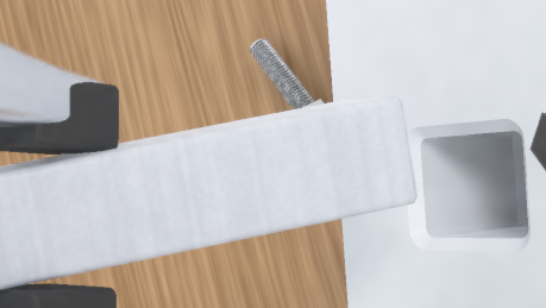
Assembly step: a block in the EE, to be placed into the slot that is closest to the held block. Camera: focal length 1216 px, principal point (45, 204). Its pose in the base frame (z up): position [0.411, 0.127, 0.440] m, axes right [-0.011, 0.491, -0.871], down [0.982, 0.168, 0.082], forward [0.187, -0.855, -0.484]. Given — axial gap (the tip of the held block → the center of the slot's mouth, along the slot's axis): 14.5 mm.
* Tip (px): (382, 148)
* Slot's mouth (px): (463, 187)
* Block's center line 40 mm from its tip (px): (79, 209)
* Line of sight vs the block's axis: 66°
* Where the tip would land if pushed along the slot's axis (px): (463, 142)
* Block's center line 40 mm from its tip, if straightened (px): (118, 169)

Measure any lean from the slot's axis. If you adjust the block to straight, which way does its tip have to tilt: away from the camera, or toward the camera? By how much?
Away from the camera, 21 degrees

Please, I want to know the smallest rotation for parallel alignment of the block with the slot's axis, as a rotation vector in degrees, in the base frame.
[-19, -10, 0]

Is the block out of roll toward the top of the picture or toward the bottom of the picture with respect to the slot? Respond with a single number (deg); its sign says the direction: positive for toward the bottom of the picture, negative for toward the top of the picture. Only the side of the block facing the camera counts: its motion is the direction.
1

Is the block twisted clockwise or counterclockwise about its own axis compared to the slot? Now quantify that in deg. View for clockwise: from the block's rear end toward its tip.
Clockwise, 1°

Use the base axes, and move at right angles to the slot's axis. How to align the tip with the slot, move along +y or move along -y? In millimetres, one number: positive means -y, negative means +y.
-0.7

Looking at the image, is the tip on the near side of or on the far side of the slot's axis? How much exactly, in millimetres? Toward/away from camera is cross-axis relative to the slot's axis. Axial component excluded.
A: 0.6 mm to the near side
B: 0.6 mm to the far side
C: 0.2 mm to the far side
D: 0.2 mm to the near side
A

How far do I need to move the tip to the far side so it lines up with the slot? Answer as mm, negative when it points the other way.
0.6

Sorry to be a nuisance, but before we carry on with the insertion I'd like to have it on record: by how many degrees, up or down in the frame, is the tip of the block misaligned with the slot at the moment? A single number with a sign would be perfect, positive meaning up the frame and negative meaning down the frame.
+6°

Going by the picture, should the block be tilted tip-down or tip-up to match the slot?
tip-down

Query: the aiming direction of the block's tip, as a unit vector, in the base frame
[-0.17, 0.32, -0.93]

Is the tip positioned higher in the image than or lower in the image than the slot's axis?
Higher

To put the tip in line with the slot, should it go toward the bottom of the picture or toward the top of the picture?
Down
